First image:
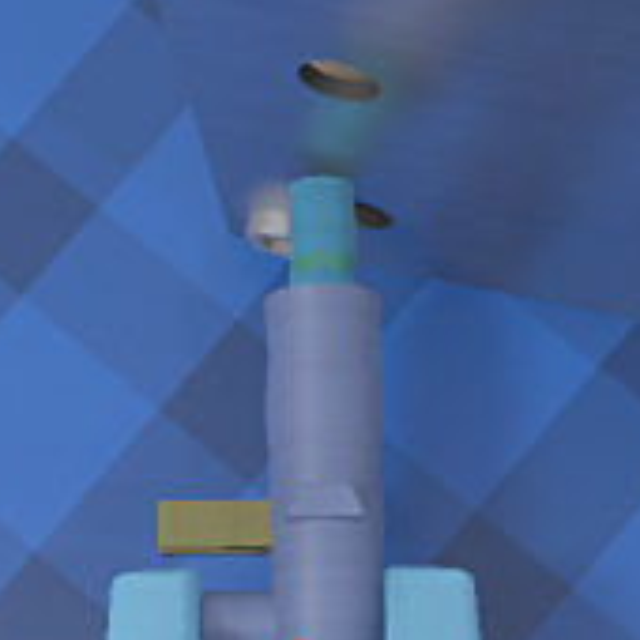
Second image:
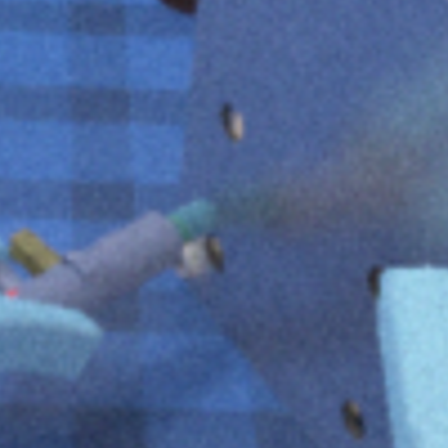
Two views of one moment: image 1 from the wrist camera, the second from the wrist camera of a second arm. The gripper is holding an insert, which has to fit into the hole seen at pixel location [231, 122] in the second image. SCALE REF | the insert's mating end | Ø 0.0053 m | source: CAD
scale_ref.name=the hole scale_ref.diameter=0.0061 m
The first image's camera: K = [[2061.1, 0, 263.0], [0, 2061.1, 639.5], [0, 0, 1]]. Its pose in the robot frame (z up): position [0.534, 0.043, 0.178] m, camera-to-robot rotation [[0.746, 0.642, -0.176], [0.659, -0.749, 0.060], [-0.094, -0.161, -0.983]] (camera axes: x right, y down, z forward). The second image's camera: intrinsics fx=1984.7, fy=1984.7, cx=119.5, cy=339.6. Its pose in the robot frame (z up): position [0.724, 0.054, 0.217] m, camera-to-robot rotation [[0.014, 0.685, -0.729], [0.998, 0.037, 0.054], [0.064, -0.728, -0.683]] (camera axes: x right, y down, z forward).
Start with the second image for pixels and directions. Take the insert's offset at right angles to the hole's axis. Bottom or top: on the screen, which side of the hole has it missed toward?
bottom
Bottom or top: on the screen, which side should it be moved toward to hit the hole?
top
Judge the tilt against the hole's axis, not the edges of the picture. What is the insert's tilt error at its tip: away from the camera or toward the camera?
The tip is off by 10.1° away from the camera.
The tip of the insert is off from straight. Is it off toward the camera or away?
away
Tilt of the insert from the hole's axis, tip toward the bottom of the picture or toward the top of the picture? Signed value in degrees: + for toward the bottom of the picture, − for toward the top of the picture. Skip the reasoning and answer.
-10.7
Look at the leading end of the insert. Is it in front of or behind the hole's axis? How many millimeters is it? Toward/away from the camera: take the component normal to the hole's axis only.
Behind, 15.0 mm
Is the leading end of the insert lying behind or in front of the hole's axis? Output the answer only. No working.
Behind
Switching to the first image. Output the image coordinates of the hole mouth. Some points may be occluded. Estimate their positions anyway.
(338, 82)
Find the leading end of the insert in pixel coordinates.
(321, 187)
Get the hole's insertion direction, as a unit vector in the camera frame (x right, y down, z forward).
[0.24, -0.96, 0.13]
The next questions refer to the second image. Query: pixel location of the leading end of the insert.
(206, 214)
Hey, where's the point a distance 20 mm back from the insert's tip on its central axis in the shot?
(112, 268)
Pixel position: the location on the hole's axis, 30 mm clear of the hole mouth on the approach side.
(51, 172)
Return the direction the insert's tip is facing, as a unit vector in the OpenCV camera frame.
[0.73, -0.44, 0.52]
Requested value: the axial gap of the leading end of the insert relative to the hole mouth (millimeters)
0.8 mm
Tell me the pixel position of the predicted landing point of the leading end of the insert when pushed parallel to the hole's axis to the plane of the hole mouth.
(210, 212)
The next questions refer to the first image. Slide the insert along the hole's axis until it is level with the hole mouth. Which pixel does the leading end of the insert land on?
(323, 178)
